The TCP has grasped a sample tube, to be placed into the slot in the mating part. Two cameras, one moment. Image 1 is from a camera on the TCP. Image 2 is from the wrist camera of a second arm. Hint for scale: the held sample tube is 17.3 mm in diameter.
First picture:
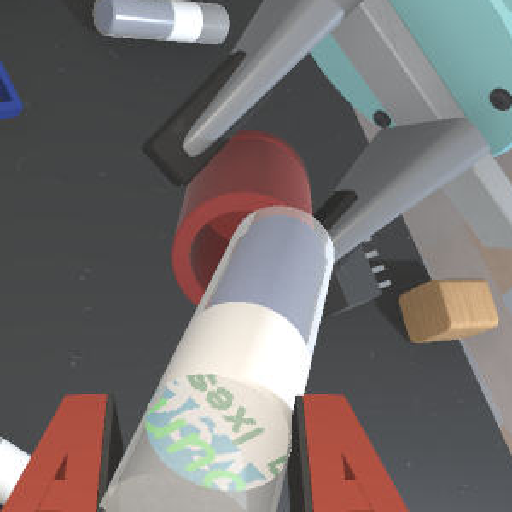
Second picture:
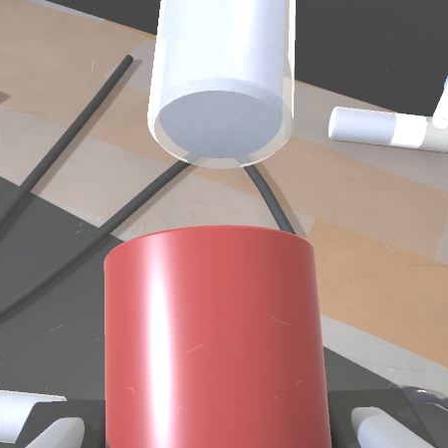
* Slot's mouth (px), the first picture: (243, 261)
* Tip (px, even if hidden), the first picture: (282, 251)
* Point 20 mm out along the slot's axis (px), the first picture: (239, 317)
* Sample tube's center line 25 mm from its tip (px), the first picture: (254, 330)
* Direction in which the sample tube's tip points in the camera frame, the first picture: [0.24, -0.56, 0.80]
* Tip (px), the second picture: (219, 133)
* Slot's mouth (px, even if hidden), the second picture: (208, 258)
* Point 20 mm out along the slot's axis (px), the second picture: (201, 120)
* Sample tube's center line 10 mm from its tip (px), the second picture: (223, 65)
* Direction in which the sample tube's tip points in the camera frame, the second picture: [-0.08, 0.94, -0.33]
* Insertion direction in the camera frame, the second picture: [0.03, 0.98, -0.22]
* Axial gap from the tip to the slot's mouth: 12.3 mm
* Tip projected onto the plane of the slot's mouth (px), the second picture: (224, 232)
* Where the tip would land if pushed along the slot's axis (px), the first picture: (281, 221)

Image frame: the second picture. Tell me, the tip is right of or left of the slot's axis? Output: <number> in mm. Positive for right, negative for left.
2.1

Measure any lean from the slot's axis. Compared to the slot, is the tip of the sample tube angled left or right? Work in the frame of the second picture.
Left.

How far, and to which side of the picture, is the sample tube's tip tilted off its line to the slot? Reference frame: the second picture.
6° to the left

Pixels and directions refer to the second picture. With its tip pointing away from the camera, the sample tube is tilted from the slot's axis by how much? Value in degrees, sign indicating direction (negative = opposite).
-8

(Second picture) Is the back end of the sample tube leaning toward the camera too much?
No

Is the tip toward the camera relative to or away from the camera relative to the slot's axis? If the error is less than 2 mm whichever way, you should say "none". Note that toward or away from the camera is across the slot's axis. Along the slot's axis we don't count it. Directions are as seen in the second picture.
Toward

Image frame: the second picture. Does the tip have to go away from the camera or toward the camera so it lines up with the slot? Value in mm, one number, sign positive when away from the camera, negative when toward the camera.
10.6
